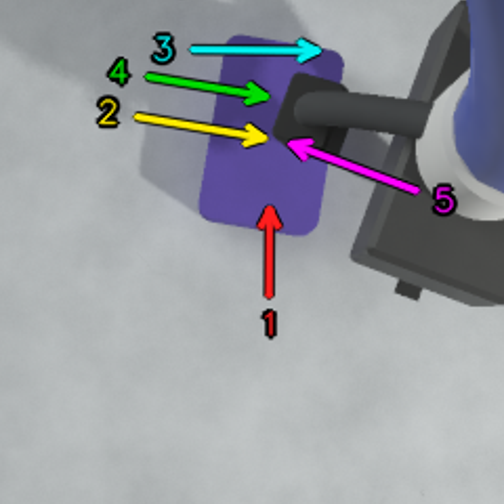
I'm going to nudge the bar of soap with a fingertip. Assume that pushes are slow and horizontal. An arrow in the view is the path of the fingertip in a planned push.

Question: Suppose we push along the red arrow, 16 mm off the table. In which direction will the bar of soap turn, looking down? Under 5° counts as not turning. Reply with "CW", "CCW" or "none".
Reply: none
